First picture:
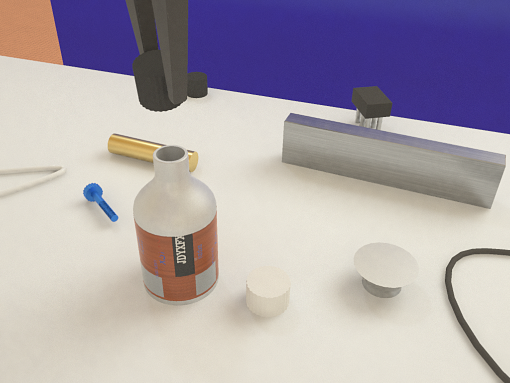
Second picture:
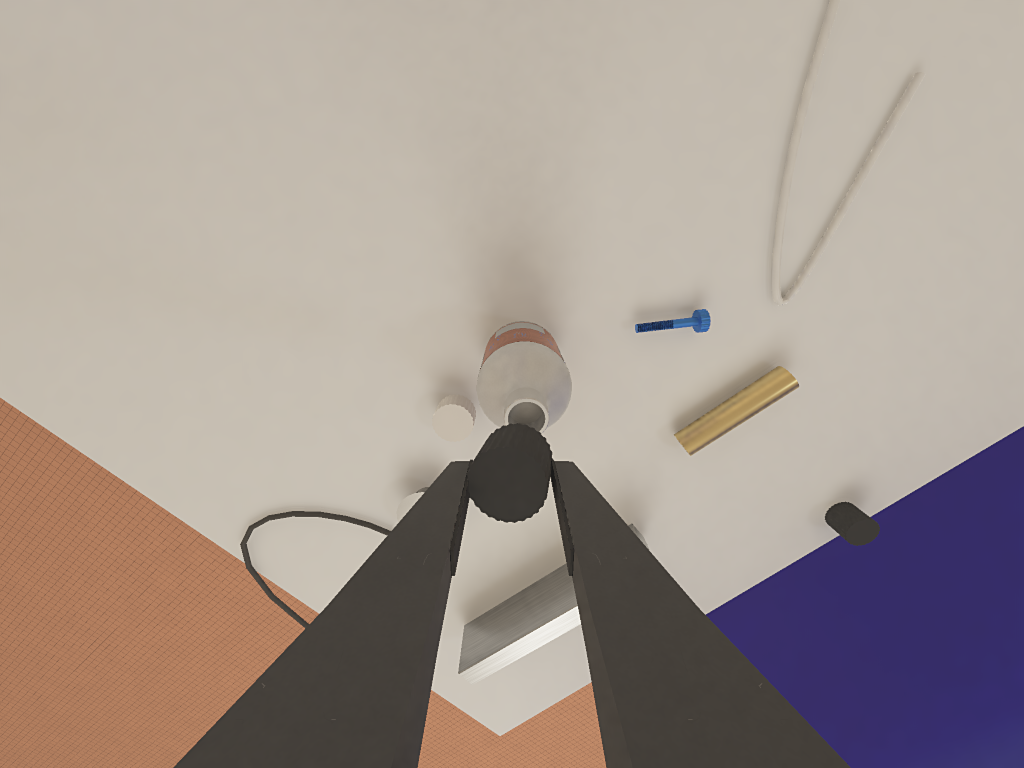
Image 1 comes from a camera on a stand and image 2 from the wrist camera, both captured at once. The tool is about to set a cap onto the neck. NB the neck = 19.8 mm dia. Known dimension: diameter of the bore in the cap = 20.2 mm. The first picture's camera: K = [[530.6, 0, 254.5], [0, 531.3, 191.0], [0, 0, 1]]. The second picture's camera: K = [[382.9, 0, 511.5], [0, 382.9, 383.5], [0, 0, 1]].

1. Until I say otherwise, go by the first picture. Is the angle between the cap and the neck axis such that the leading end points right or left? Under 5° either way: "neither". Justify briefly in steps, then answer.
Leading end at (162, 97)
20 mm back along its center line: (157, 63)
If it were straight, that would be at (158, 59)
The difference has a component of 2.1 px left
At about 2.08 px/mm, that's 2.1 / 2.08 = 1.0 mm
Its tail end leans asin(1.0 / 20) = 3° that way, so its leading end points right
=> neither
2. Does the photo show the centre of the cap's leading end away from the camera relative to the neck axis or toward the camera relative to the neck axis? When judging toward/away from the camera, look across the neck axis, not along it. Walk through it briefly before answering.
The first picture: leading end at (162, 97), neck at (170, 153)
The second picture: leading end at (517, 456), neck at (526, 419)
Let g be the gap along the axis, d the offset away from the first picture's camera, and s the offset to the right in the first picture
s ≈ -1.6 mm
In the first picture it looks 29.0 mm out along the axis: 0.85 g + 0.53 d = 29.0
In the second picture it looks -4.1 mm across the axis (right is positive): 0.91 d - 0.41 s = -4.1
Solving: g = 37.4 mm, d = -5.2 mm
=> Toward
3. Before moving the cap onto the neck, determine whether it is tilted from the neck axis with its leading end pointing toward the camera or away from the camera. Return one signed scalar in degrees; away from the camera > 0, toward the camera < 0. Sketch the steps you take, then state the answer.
If it were straight, the cap would be seen about 64° from end-on
It's seen about 53° from end-on
Its tail end leans 64 - 53 = 11° toward the camera, so its leading end points away from the camera
=> +11
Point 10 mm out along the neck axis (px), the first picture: (169, 138)
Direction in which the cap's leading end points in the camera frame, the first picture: [0.00, 0.68, 0.74]
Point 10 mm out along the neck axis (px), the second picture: (527, 429)
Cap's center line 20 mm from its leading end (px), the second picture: (506, 485)
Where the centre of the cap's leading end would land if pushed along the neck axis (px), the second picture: (516, 412)
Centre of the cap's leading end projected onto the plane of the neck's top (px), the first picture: (167, 158)
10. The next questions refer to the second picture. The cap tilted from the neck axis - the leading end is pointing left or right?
Right
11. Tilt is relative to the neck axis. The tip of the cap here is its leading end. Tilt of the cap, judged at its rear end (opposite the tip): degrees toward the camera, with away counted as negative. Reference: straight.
7°
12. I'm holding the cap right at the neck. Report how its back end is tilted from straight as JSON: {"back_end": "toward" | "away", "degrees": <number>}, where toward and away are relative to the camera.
{"back_end": "toward", "degrees": 7}
